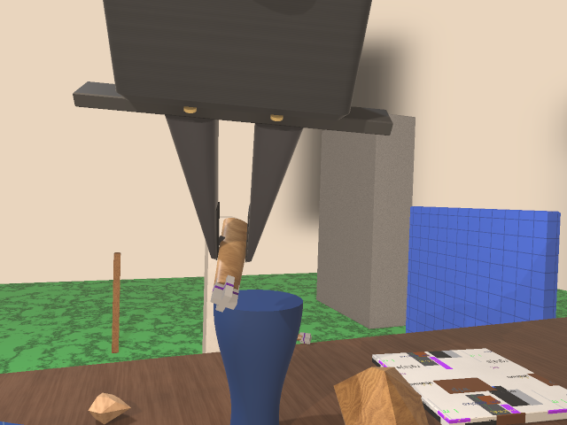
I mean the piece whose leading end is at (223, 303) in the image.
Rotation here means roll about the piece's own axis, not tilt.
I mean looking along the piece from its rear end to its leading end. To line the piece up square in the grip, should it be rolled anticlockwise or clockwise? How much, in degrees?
20.3° clockwise
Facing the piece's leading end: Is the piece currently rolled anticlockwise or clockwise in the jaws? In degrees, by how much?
20.3° clockwise
